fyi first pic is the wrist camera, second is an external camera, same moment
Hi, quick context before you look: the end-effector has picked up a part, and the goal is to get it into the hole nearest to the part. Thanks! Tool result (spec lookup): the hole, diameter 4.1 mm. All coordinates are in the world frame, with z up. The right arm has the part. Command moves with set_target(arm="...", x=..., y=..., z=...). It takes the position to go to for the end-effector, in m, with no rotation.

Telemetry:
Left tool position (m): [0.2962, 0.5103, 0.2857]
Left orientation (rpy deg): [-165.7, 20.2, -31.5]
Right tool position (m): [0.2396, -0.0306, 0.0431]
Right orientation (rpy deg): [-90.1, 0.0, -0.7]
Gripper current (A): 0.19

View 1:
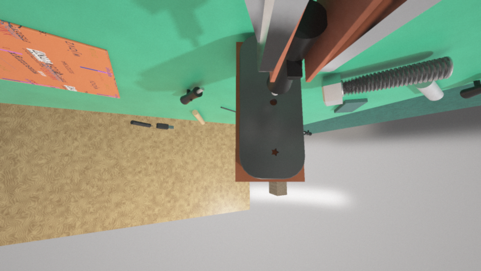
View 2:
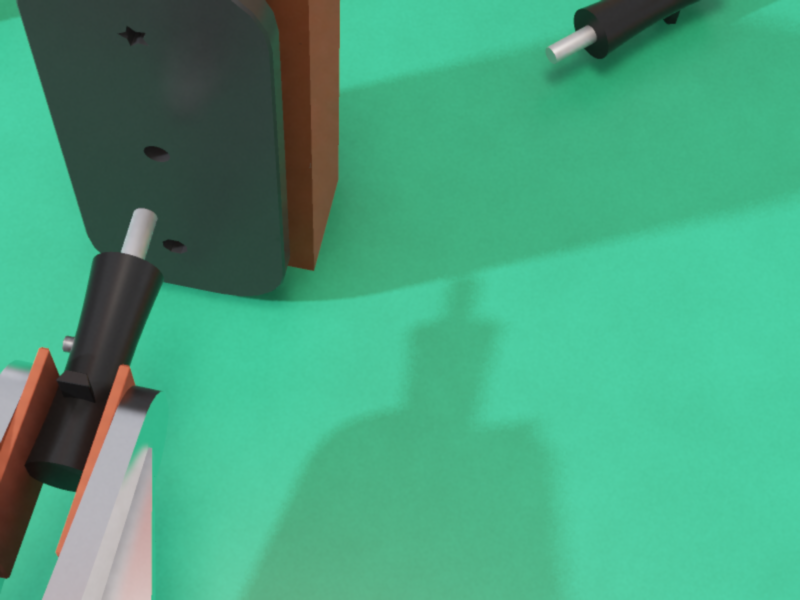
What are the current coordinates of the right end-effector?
[0.2396, -0.0306, 0.0431]
